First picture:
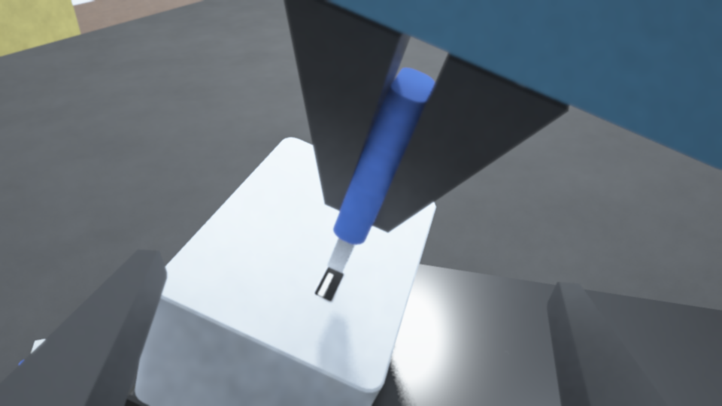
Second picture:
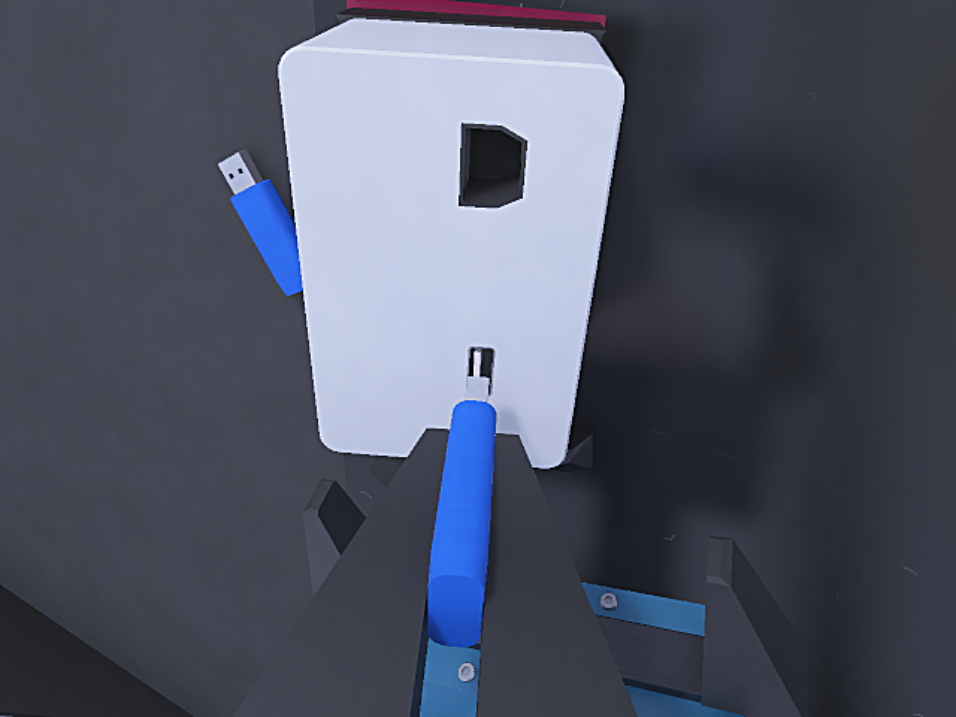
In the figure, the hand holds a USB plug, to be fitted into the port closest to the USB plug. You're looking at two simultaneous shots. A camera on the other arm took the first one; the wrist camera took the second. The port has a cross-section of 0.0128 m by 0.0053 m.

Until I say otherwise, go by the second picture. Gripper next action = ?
It's lined up and straight, so push it straight in.
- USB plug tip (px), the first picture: (340, 256)
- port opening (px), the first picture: (329, 283)
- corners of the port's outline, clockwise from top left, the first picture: (328, 266), (344, 273), (331, 302), (313, 294)
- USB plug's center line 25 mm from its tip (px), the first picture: (371, 183)
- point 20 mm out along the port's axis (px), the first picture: (351, 230)
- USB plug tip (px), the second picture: (477, 399)
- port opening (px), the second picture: (480, 371)
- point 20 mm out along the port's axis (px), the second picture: (474, 427)
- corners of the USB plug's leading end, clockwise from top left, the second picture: (467, 375), (489, 377), (486, 421), (465, 420)
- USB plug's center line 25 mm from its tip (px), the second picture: (468, 481)
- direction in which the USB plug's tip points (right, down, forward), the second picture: [0.06, -0.55, 0.83]
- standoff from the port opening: 10.4 mm
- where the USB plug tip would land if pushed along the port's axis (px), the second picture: (480, 371)
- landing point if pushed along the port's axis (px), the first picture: (329, 283)
